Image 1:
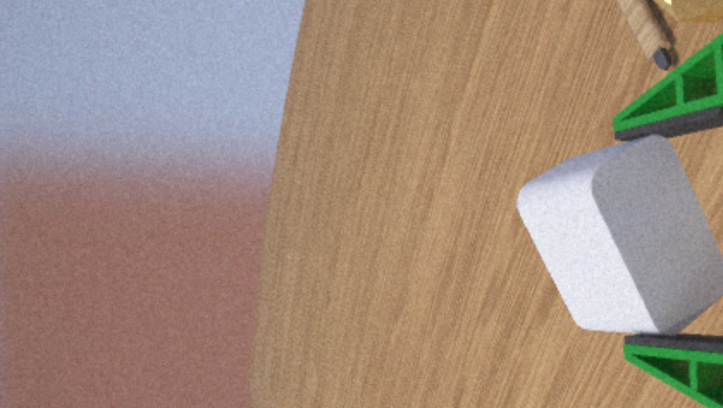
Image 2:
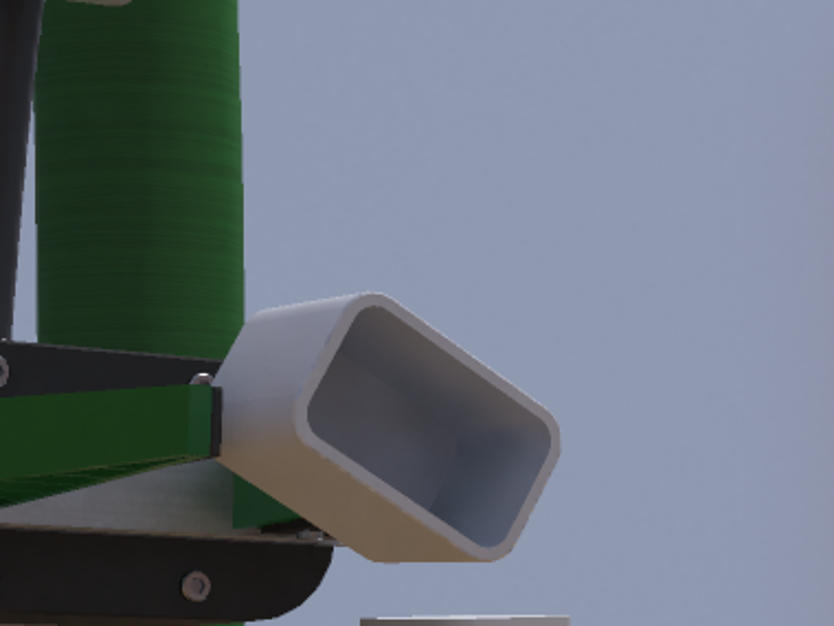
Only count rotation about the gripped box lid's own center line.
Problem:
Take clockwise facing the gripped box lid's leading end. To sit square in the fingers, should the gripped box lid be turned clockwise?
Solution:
no
